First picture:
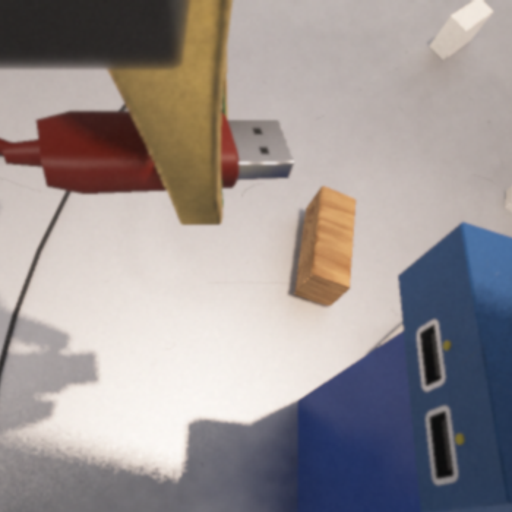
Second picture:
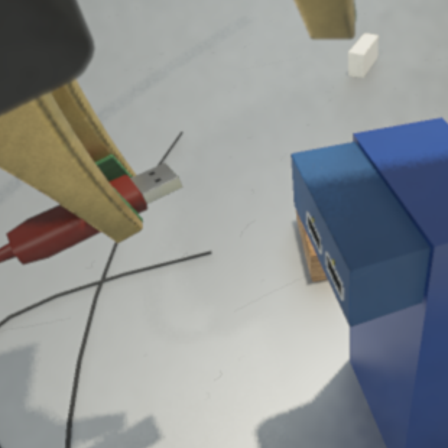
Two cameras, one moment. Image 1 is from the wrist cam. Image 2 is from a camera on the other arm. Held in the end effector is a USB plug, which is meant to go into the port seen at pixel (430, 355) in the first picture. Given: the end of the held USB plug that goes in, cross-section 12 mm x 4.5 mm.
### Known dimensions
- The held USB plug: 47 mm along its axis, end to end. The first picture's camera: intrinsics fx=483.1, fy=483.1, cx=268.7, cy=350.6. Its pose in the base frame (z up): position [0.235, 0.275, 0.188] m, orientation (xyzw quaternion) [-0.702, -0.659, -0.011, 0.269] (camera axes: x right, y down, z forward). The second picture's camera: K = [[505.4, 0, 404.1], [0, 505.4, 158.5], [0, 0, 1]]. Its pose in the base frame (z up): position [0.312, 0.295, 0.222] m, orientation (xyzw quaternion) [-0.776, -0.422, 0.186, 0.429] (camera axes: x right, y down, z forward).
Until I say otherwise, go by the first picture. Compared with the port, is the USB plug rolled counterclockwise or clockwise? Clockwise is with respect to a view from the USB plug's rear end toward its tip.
Counterclockwise
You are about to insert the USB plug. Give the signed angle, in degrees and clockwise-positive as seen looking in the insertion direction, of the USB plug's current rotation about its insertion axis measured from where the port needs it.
-3°
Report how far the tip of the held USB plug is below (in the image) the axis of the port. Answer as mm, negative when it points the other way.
-32.6
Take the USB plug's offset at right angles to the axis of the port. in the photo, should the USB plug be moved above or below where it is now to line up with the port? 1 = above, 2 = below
2
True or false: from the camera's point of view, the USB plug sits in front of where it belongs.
False
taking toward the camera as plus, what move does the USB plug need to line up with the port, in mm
+21.7 mm
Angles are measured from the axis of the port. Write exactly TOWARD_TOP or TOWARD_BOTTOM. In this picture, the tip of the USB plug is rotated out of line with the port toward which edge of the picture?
TOWARD_TOP
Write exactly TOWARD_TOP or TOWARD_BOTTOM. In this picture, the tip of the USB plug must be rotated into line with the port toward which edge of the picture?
TOWARD_BOTTOM
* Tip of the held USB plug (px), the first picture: (284, 149)
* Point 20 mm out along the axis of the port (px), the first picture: (346, 338)
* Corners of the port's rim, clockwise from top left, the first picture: (419, 332), (434, 323), (442, 379), (425, 387)
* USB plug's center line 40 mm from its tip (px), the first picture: (81, 152)
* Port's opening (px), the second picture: (314, 232)
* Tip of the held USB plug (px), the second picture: (174, 174)
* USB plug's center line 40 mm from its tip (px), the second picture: (40, 236)
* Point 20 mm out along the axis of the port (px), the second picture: (247, 249)
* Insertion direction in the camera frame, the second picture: [0.90, -0.19, 0.40]
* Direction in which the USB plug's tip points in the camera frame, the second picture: [0.74, -0.44, 0.51]
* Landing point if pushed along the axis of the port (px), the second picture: (281, 154)
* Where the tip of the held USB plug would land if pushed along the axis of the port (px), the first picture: (423, 195)
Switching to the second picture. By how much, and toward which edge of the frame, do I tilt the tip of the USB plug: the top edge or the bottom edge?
16° toward the bottom edge
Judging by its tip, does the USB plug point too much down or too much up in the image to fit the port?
up
